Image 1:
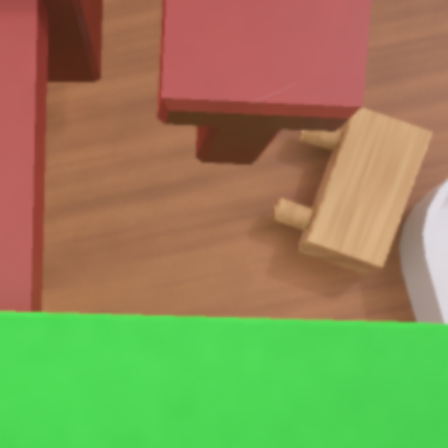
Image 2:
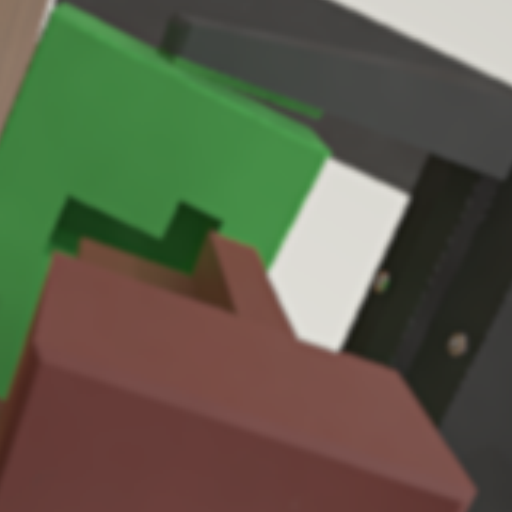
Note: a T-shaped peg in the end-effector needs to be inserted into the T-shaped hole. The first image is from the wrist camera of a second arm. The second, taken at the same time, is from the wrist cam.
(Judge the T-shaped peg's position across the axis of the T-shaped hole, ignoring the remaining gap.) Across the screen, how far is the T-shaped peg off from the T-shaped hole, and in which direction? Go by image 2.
5.1 mm to the right
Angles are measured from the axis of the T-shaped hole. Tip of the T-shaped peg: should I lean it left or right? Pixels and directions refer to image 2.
Right.
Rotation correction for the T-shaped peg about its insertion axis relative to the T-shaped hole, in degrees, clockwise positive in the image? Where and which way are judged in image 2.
+6
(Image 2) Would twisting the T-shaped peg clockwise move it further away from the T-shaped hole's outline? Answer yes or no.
No
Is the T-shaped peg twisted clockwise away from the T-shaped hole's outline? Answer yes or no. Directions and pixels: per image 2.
No
